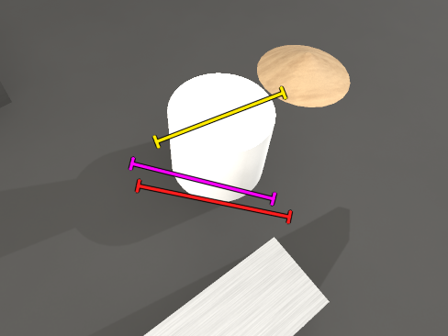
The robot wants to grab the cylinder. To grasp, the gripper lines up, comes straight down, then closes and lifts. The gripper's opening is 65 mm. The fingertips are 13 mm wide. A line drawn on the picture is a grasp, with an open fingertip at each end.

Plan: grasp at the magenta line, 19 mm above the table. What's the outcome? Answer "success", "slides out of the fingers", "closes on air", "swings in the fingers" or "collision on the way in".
slides out of the fingers
